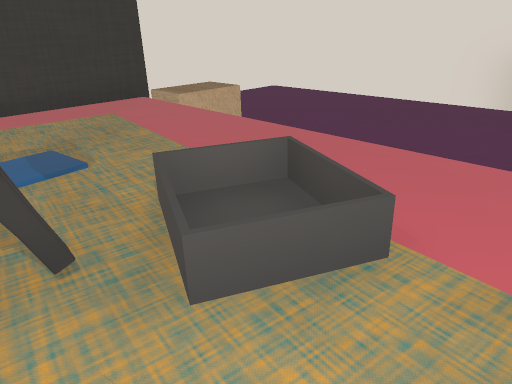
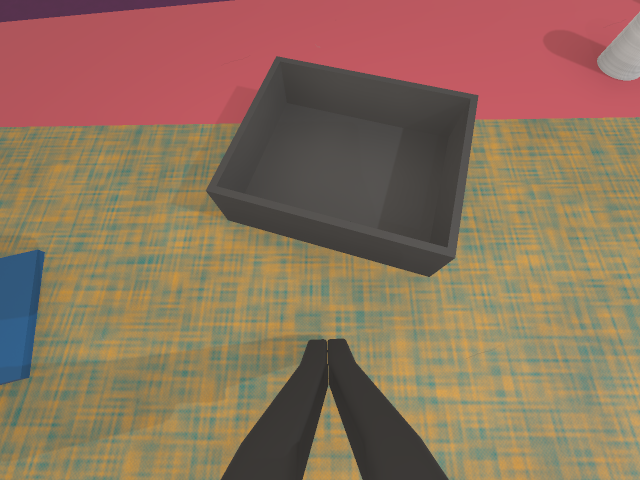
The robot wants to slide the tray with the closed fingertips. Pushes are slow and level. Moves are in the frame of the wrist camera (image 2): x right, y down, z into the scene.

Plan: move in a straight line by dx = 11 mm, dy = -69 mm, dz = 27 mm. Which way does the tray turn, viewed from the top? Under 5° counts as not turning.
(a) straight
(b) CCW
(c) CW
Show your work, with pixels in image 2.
The push goes from [327, 350] to [344, 212].
In image 2, it goes mostly up.
The center of mass is at [347, 165].
The push's line passes through the center of mass.
Pushing up, through the center of mass, slides it with almost no turn.
Answer: a
